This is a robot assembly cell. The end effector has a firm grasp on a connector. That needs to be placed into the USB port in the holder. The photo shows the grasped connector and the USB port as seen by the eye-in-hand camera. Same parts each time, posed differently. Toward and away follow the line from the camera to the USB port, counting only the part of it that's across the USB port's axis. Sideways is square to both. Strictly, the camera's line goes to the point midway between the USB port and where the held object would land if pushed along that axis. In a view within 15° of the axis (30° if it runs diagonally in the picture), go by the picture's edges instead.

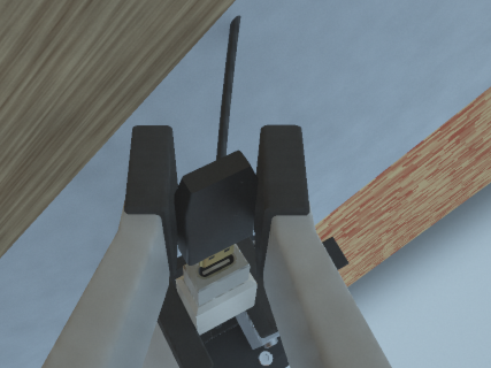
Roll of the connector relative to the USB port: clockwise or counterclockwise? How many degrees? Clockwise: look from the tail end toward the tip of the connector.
0°

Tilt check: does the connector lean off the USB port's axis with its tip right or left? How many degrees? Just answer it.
0°

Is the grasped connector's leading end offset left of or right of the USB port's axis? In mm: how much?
0 mm

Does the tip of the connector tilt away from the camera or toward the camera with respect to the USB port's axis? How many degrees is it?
0°

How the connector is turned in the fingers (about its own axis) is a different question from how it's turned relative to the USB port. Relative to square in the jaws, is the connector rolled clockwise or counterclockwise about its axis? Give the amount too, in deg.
30° counterclockwise

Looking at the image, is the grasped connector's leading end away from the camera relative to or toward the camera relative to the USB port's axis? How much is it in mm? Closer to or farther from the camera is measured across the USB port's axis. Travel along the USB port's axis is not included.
0 mm
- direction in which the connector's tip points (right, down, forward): [0.04, 0.58, 0.82]

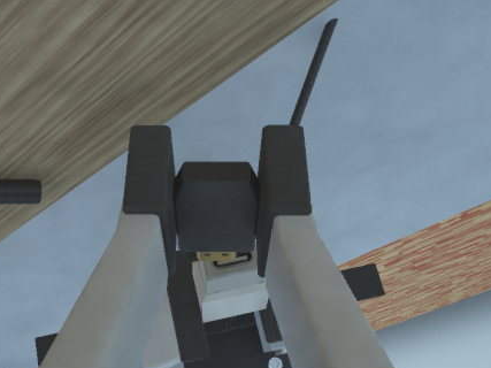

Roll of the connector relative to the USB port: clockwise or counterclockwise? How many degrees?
14° clockwise

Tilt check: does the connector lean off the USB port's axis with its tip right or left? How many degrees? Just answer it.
1° right

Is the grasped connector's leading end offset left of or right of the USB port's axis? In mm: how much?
3 mm left

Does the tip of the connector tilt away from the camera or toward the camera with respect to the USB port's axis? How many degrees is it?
1° toward

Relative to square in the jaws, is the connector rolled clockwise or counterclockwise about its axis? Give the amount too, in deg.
0°

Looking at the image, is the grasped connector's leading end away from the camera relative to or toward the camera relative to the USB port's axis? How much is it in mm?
1 mm toward
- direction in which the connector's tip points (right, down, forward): [0.04, 0.58, 0.82]

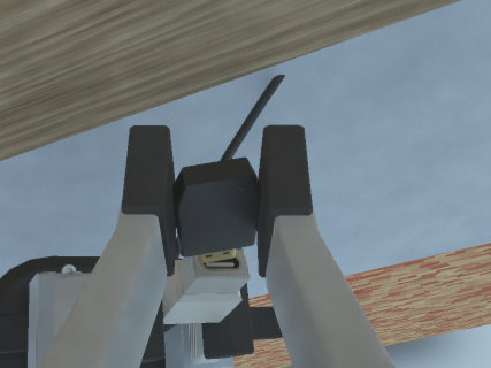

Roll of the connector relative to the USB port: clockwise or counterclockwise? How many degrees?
0°

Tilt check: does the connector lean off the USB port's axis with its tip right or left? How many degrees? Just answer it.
15° right

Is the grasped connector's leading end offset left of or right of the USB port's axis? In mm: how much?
2 mm left

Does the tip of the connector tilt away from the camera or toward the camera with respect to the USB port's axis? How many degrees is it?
16° away

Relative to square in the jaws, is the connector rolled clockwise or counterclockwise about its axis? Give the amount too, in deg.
11° counterclockwise

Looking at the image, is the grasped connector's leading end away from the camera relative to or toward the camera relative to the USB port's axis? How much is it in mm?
2 mm toward
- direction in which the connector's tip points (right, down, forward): [0.04, 0.58, 0.82]

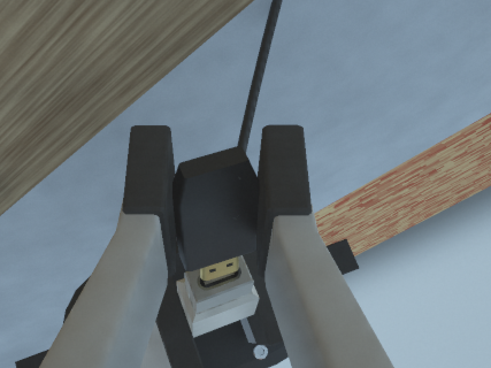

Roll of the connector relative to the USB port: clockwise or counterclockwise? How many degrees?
2° clockwise

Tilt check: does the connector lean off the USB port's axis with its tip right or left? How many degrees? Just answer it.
6° right

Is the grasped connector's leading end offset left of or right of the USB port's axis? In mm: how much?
0 mm

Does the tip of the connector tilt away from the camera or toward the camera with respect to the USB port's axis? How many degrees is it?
14° toward

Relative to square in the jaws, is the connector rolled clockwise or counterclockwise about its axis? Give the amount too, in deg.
20° counterclockwise

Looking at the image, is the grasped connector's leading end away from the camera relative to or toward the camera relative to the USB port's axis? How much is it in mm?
0 mm
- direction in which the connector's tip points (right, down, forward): [0.07, 0.70, 0.71]

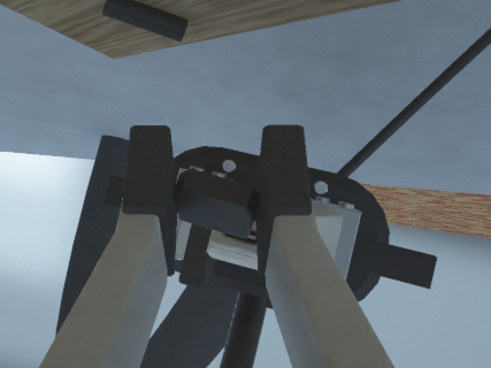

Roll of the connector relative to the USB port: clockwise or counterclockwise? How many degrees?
1° clockwise

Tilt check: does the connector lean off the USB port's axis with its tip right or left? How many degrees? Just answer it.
6° left

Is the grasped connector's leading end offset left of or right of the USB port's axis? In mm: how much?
5 mm left

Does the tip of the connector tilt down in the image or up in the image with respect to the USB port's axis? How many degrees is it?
1° down

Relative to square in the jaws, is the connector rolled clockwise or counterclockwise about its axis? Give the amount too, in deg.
16° clockwise

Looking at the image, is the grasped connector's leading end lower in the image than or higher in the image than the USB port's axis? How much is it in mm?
1 mm higher
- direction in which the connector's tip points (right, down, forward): [0.04, 0.31, 0.95]

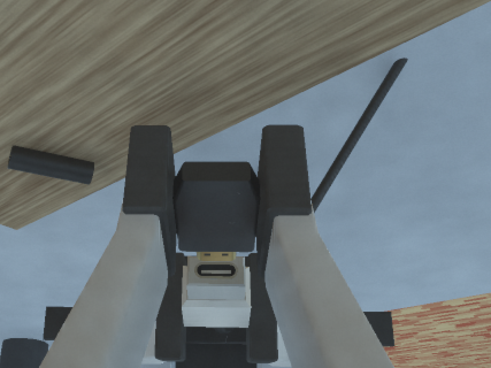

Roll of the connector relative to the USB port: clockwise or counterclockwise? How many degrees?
0°

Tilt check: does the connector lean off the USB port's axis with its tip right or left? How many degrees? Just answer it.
0°

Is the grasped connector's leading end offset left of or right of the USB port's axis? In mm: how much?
0 mm

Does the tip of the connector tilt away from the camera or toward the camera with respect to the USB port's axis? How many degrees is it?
0°

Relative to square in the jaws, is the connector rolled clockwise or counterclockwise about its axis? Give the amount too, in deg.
0°

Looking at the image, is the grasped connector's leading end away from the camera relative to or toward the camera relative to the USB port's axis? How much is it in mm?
0 mm
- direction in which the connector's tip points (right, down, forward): [0.04, 0.58, 0.82]

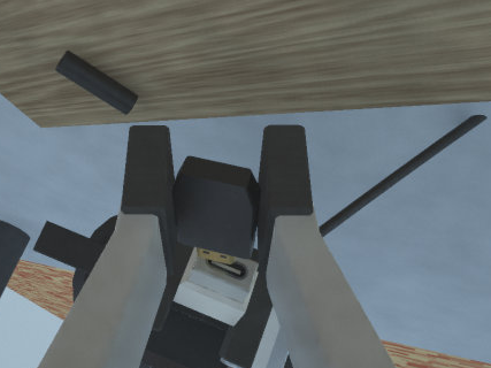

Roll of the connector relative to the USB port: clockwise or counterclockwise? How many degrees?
5° counterclockwise

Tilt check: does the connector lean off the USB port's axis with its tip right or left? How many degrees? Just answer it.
11° right

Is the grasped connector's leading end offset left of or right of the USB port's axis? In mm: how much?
3 mm left

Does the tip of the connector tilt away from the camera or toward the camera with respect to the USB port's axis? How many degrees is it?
1° toward

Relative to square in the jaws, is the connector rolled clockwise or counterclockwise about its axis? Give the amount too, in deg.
14° clockwise
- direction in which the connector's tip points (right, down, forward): [0.04, 0.58, 0.82]

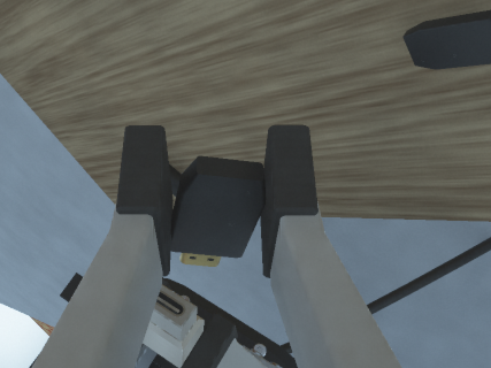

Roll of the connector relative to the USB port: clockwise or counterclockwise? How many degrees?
32° counterclockwise

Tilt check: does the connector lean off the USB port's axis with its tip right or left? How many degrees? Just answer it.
7° left

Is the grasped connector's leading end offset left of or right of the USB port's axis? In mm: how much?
7 mm right

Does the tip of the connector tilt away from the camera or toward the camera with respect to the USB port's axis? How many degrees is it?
1° away

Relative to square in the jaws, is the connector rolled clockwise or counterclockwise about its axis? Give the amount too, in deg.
0°

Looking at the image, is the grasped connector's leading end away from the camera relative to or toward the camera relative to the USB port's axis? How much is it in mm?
4 mm toward
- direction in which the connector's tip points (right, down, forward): [-0.14, 0.61, 0.78]
